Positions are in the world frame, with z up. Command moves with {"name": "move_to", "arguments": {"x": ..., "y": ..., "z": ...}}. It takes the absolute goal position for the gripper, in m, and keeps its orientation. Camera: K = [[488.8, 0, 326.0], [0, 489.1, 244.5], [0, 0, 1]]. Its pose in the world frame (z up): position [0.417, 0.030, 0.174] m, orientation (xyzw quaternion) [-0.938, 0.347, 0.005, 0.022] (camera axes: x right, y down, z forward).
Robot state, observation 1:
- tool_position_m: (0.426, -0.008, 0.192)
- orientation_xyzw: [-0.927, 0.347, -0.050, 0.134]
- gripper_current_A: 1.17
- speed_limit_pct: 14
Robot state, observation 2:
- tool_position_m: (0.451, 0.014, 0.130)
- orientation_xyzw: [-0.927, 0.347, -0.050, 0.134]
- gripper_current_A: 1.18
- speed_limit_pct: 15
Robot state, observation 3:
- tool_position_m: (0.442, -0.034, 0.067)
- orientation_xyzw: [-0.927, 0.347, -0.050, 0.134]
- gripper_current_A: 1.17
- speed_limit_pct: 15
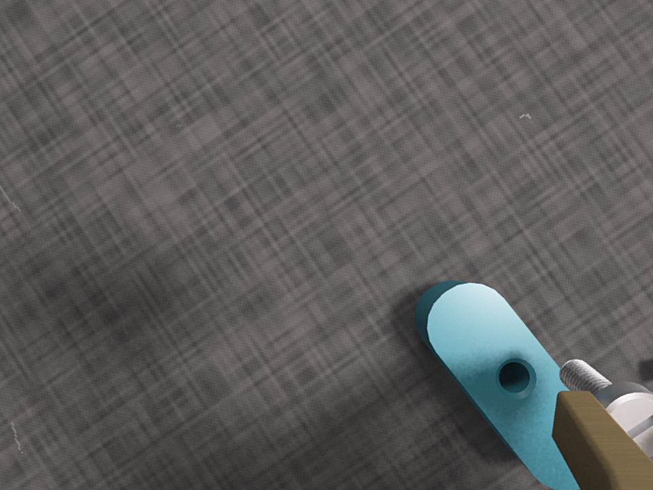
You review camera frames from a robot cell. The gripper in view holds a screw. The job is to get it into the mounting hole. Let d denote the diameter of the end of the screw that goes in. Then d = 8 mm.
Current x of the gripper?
0.442
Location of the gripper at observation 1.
(0.426, -0.008, 0.192)
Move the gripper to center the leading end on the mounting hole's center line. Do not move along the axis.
{"name": "move_to", "arguments": {"x": 0.432, "y": -0.034, "z": 0.067}}
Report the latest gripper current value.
1.17 A
